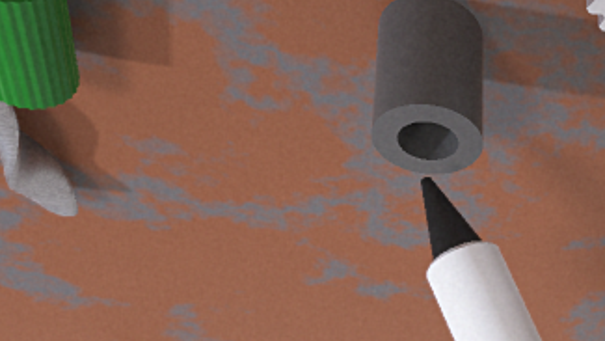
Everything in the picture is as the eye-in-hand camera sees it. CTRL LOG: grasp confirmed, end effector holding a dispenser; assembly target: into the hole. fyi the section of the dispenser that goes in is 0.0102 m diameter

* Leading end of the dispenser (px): (425, 179)
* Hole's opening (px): (428, 141)
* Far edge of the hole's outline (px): (427, 159)
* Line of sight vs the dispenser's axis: 62°
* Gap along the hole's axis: 9 mm
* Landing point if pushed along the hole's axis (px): (427, 141)

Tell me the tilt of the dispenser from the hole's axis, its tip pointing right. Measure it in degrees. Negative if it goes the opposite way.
-23

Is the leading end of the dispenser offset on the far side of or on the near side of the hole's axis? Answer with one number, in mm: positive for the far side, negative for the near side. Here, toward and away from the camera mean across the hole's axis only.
0

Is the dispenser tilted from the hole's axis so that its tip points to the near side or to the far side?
Near side
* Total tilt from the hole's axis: 24°
